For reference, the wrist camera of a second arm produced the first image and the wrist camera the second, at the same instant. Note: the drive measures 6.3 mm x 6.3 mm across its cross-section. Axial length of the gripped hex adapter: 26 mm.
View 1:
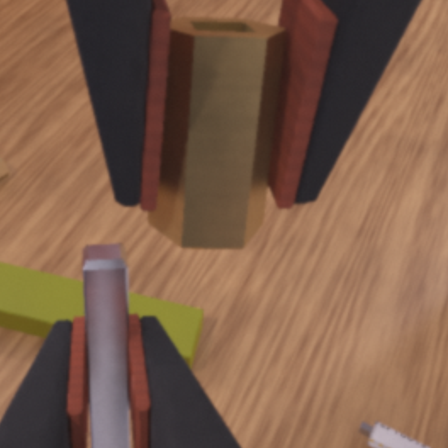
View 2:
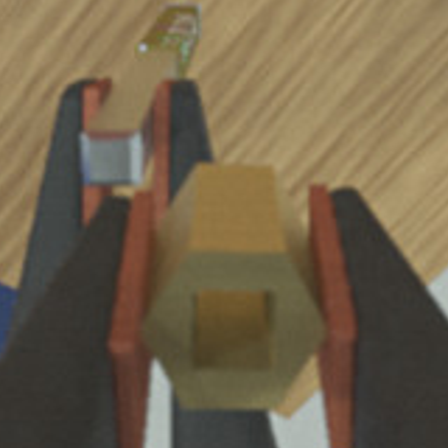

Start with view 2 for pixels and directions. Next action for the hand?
Turn the gripped hex adapter 3° anticlockwise, as seen from its tail end. Move the gripped hex adapter 1.43 cm to the left and 0.16 cm toward the viewer. Then push it straight on.
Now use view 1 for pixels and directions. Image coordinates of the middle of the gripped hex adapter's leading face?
[205, 225]
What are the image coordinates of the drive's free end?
[104, 251]
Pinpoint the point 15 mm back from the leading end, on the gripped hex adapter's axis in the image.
[214, 115]
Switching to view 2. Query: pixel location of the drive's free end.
[110, 160]
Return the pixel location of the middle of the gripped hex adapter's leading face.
[232, 224]
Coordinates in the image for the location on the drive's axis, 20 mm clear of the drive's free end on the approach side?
[79, 220]
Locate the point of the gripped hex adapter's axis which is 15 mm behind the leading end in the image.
[233, 279]
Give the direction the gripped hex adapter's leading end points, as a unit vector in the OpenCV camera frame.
[-0.11, -0.14, 0.98]
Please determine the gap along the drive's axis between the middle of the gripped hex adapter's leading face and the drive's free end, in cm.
0.63
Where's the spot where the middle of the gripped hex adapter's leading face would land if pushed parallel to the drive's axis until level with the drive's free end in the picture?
[233, 206]
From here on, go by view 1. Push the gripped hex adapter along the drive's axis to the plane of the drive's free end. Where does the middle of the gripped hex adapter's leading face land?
[203, 267]
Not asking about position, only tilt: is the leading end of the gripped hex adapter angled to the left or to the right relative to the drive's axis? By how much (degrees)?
2° left
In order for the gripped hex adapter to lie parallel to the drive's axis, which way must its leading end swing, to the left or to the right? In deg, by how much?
2° right
